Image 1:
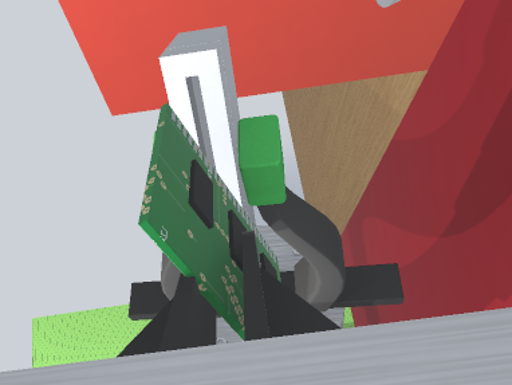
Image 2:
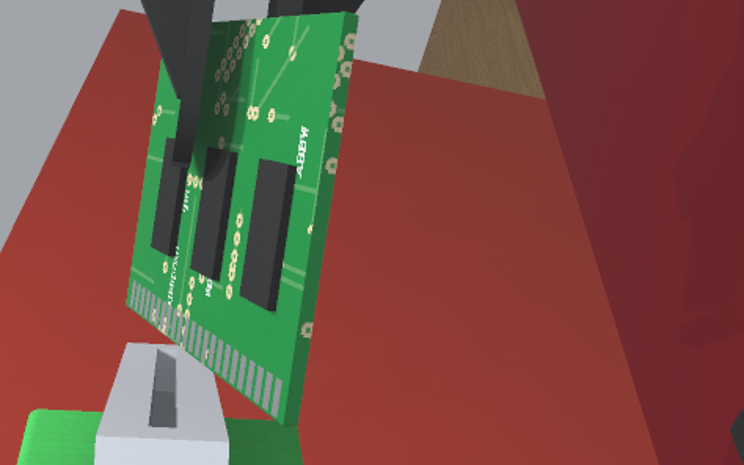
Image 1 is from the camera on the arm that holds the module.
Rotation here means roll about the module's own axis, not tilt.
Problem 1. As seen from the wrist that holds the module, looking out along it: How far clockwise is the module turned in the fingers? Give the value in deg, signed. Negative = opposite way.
-21
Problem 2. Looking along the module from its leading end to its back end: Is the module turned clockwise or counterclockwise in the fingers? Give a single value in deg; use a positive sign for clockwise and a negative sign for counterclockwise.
21
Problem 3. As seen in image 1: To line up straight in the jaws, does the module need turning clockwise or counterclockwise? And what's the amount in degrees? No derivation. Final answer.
Clockwise, 21°
